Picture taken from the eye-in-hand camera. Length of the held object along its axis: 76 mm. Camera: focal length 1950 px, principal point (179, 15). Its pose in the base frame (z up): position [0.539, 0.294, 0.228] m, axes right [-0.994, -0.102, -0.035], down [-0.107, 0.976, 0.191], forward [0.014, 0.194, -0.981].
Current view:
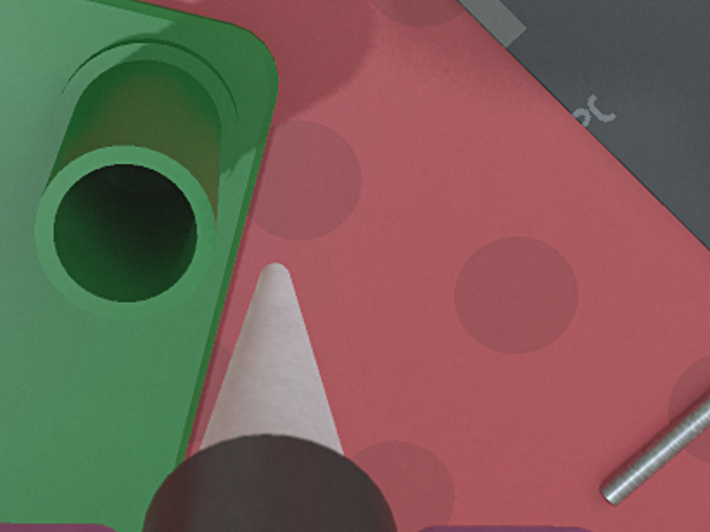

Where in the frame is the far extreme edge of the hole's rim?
(119, 302)
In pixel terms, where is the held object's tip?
(275, 276)
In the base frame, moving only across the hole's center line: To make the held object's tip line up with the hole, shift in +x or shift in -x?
+x
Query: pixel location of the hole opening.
(125, 233)
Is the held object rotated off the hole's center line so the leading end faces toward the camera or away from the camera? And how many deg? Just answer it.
7° toward
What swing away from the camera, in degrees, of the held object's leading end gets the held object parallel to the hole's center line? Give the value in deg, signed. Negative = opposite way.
7
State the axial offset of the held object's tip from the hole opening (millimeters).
31.7
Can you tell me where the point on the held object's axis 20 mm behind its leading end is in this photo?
(272, 398)
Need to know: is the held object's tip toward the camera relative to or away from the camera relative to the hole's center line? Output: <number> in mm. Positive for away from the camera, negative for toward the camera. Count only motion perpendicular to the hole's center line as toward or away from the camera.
-7.6
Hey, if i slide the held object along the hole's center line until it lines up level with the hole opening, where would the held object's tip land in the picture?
(270, 171)
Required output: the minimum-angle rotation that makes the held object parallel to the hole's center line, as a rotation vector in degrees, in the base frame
[7, -1, 0]
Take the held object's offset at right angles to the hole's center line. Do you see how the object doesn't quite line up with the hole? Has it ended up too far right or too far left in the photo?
It's ended up too far right.
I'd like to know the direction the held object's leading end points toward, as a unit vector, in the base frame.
[-0.01, -0.12, -0.99]
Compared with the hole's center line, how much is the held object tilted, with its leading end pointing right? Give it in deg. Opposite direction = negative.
1
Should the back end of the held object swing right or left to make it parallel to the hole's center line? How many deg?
1° right
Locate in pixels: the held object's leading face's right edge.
(289, 278)
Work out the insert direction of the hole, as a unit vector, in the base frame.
[0.00, 0.00, -1.00]
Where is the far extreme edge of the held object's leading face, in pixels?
(273, 290)
